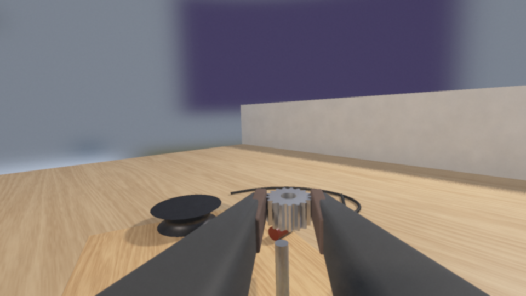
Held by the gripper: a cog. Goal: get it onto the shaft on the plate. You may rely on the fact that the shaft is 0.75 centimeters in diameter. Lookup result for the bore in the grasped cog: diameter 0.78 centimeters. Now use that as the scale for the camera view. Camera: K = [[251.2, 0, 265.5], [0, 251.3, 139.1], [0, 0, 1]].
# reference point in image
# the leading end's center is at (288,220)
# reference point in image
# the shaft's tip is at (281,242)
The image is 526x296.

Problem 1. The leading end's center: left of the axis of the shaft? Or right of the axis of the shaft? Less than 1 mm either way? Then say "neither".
Right
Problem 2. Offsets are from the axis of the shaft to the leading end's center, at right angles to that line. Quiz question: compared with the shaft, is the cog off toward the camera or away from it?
Toward it
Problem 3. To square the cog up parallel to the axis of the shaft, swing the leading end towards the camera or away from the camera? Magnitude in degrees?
3° towards
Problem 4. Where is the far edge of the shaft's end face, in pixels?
(281,239)
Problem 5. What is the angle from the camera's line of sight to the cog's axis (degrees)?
63
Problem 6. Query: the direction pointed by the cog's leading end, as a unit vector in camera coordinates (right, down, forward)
[0.03, 0.99, 0.17]
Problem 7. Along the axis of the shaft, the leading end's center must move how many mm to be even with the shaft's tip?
18.4 mm
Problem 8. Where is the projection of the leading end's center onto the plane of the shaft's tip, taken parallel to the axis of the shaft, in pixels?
(289,255)
